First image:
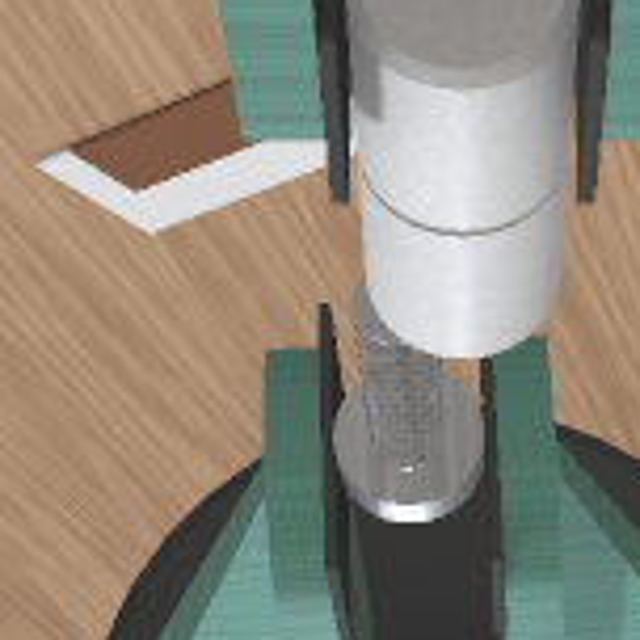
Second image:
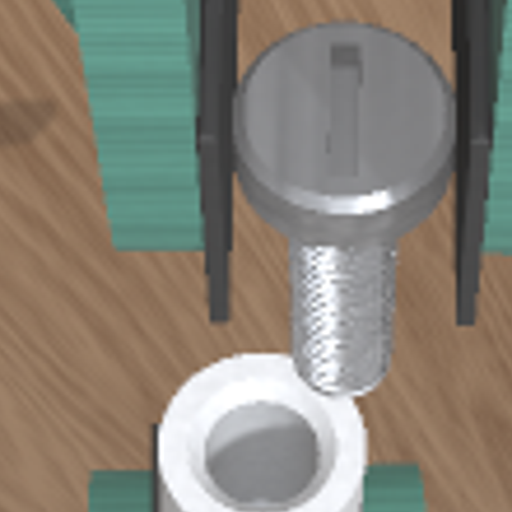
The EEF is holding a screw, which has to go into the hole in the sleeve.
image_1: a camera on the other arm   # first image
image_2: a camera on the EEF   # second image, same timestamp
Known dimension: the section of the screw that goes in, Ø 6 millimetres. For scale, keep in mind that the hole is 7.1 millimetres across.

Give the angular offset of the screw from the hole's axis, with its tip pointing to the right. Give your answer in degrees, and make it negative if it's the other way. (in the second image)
+1

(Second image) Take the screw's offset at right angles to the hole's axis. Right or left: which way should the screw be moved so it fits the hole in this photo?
left

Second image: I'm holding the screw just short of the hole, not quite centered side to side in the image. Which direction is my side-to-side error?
Rightward.

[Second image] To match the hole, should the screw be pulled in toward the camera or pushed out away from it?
Pulled in

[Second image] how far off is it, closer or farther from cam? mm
farther, 2.0 mm

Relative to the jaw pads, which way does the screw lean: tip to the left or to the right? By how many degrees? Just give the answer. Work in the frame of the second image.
0°
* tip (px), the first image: (394, 303)
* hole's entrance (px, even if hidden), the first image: (463, 269)
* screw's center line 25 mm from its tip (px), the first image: (409, 443)
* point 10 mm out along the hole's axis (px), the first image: (463, 333)
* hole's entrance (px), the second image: (262, 446)
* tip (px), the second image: (342, 355)
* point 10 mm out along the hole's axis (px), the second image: (263, 373)
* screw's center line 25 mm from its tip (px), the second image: (344, 135)
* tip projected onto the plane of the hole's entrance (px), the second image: (337, 419)
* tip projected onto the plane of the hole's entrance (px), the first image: (391, 246)

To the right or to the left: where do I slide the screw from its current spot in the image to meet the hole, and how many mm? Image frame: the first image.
To the right, 4.6 mm

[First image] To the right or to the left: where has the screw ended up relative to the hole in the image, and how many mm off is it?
To the left, 4.6 mm

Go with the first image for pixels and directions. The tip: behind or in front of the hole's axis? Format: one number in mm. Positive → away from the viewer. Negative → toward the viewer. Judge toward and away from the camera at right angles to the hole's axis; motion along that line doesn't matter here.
+1.8

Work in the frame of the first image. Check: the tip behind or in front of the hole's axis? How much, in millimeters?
behind, 1.8 mm
